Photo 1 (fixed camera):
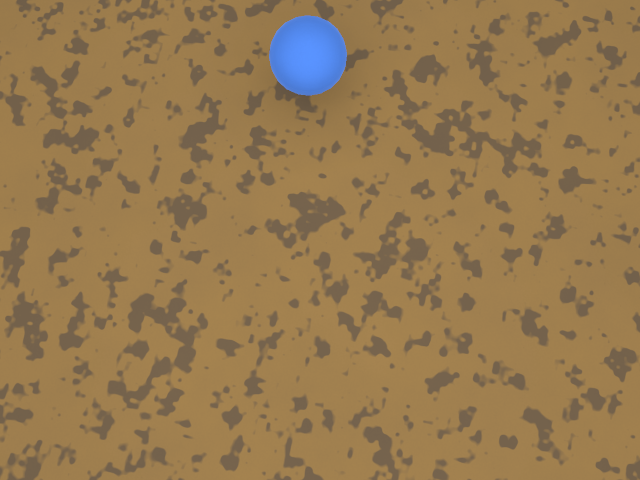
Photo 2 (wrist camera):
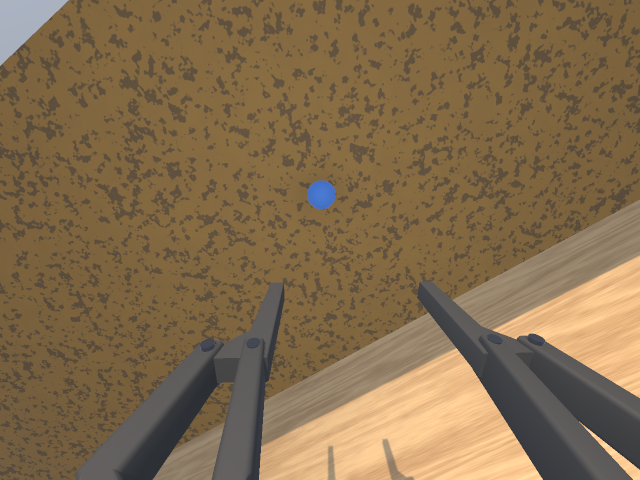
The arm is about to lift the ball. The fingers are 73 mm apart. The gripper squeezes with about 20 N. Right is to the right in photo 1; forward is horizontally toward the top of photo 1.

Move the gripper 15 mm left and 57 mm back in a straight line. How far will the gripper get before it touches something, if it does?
All the way
